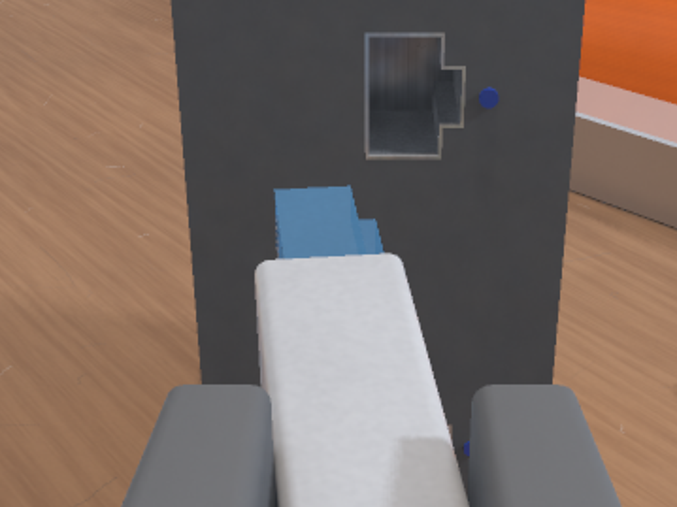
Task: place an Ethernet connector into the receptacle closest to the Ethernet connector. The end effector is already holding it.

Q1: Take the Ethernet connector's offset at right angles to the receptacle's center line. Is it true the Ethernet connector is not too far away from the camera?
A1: No
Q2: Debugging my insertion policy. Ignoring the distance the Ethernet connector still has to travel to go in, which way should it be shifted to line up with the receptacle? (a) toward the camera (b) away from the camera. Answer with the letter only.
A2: a
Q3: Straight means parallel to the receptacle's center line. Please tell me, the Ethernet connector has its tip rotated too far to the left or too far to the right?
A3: Too far to the left.
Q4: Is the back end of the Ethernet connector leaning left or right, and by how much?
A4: Right, 7°
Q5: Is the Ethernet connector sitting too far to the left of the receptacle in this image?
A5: Yes
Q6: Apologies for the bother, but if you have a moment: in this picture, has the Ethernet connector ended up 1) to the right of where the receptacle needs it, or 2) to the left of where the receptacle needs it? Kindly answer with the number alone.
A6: 2
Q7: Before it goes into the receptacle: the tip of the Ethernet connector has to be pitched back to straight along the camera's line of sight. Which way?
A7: Away from the lens
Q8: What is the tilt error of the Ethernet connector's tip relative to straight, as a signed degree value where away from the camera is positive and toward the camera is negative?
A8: -5°
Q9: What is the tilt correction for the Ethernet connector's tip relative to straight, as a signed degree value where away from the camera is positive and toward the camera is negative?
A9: +5°
